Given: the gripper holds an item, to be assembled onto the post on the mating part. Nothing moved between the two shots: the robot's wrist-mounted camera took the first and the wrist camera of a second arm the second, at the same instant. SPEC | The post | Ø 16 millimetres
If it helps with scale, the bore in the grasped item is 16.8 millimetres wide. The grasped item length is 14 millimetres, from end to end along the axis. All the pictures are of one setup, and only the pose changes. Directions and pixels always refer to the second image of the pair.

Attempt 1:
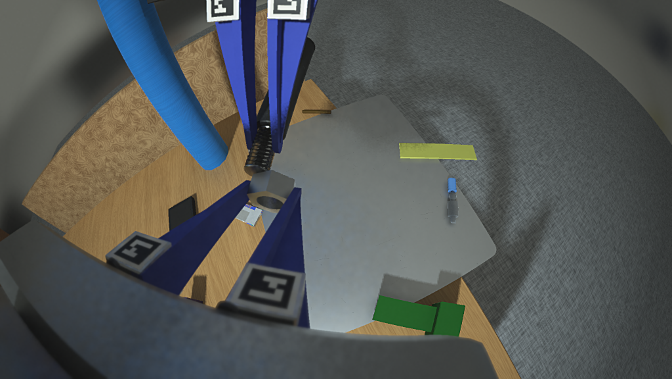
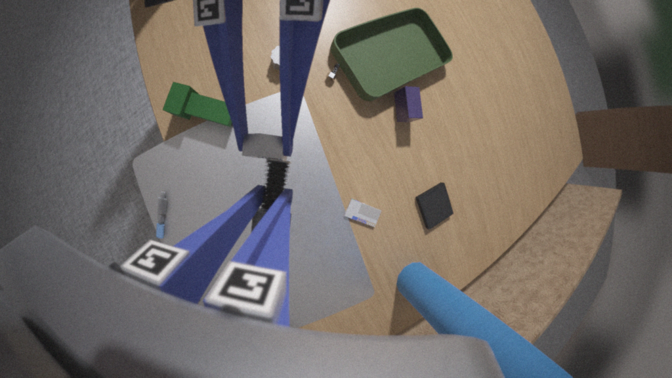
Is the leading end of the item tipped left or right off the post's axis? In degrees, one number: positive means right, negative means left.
2
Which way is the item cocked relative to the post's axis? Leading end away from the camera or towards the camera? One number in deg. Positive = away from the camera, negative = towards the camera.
4

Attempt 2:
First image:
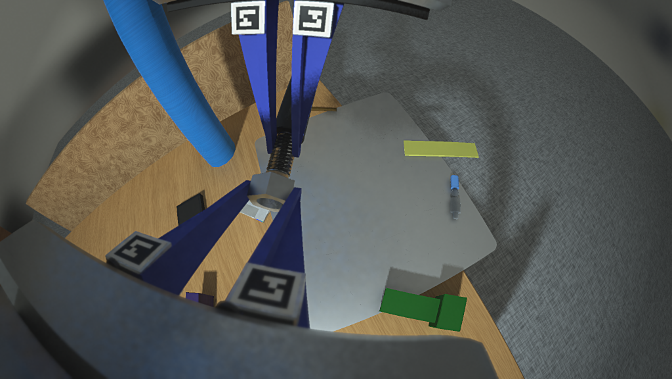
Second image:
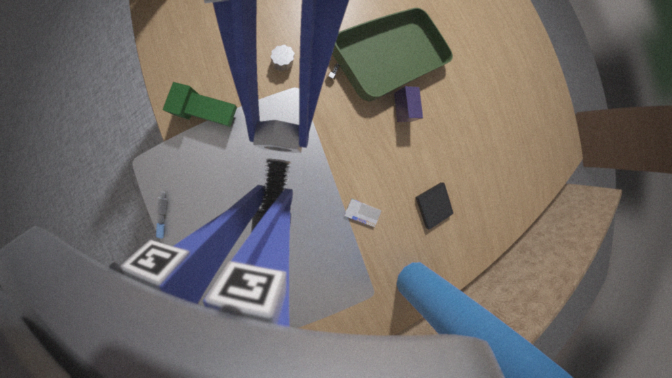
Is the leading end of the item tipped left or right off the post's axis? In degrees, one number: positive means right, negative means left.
0
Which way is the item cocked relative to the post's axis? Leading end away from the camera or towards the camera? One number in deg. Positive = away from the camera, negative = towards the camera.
1
